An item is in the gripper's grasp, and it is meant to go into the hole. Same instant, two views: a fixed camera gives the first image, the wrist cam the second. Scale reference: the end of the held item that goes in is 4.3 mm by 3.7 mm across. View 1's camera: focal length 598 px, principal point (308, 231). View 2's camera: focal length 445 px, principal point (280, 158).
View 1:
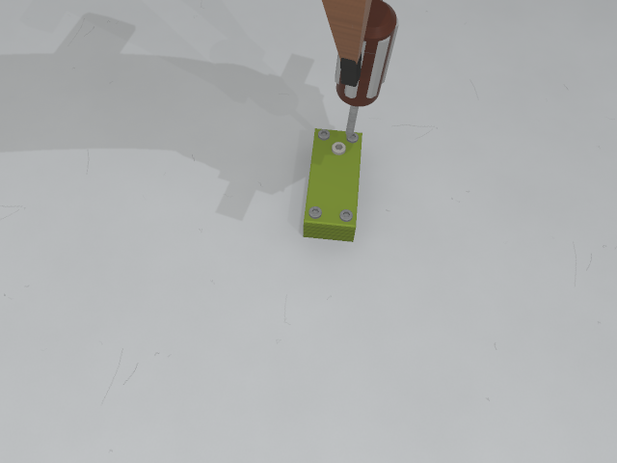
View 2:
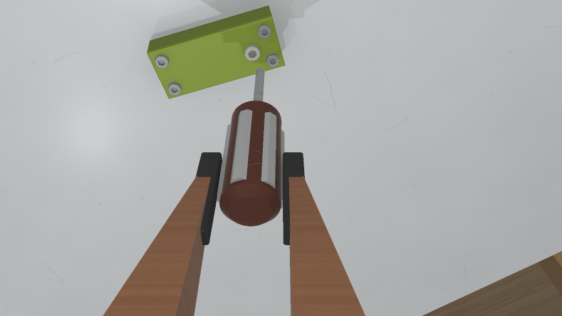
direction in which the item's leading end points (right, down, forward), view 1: [-0.04, 0.38, 0.92]
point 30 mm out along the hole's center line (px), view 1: (343, 109)
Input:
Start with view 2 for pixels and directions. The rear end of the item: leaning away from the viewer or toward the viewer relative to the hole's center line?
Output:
away
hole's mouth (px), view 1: (338, 146)
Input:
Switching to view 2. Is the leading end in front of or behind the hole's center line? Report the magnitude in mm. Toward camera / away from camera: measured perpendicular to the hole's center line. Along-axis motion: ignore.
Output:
5 mm behind
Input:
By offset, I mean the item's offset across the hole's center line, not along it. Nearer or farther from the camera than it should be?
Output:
farther
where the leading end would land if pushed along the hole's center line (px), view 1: (347, 145)
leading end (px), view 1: (349, 133)
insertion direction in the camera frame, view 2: [-0.13, -0.62, 0.77]
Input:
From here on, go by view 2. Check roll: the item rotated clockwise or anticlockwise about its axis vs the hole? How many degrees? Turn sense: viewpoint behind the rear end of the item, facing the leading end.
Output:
Unclear from this view: somewhere between 4° clockwise and 25° anticlockwise. A closer look or another angle would help.
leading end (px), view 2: (260, 70)
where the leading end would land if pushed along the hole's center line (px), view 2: (258, 61)
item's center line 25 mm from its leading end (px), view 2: (258, 100)
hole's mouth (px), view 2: (252, 54)
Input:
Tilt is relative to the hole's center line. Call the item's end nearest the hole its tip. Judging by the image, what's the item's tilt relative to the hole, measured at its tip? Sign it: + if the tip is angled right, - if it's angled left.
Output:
8°
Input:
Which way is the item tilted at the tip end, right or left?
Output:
Right
